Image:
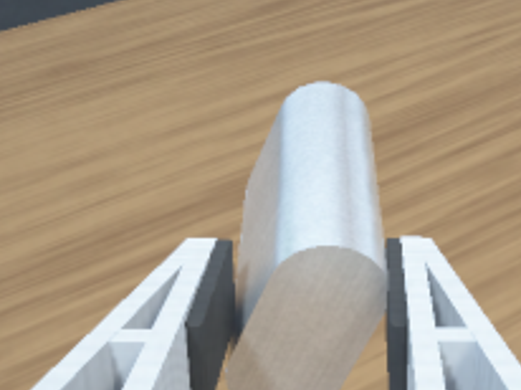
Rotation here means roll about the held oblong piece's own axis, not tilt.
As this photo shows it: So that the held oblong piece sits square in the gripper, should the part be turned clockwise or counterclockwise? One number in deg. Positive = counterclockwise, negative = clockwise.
+24.6
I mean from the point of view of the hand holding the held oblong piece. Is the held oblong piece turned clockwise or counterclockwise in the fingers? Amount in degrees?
24.6° clockwise
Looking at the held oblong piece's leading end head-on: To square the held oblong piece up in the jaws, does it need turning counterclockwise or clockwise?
clockwise
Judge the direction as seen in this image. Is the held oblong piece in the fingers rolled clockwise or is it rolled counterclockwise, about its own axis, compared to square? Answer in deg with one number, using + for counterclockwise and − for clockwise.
-24.6
